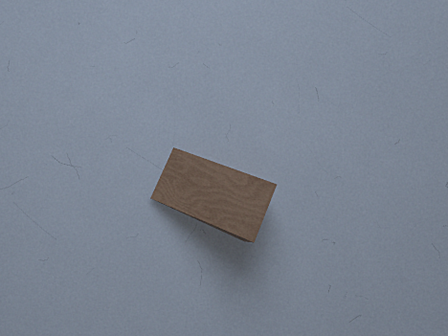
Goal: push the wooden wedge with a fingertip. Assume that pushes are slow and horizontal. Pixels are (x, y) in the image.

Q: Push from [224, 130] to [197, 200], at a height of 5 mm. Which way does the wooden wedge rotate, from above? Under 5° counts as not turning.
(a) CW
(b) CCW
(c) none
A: b

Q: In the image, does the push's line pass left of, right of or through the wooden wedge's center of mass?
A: Left of it

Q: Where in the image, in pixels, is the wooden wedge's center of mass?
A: [223, 198]

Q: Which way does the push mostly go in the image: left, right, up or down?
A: down
